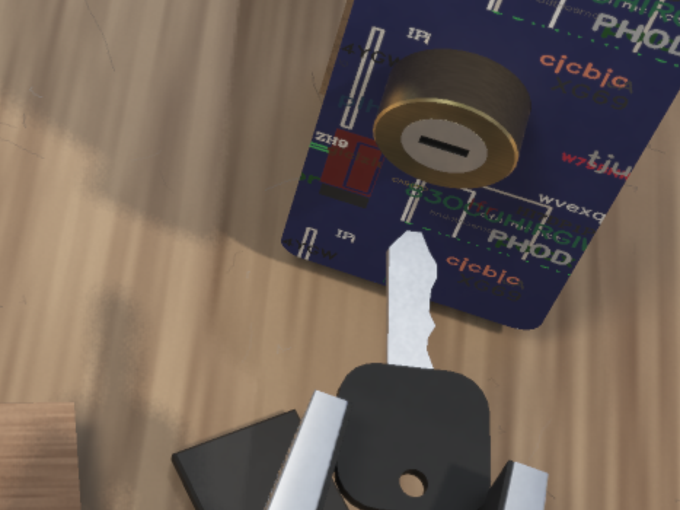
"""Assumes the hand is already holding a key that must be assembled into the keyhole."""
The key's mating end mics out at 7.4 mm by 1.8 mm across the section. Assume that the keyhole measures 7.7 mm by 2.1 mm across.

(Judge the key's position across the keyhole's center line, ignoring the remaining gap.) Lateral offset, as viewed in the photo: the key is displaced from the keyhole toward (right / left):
Left

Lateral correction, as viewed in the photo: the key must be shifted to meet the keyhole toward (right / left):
Right

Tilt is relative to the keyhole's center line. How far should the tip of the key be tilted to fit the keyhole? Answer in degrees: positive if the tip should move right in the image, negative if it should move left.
+14°

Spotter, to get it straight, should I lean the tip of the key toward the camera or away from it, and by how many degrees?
Away from the camera, 9°

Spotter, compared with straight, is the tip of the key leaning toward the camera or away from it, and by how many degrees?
Toward the camera, 9°
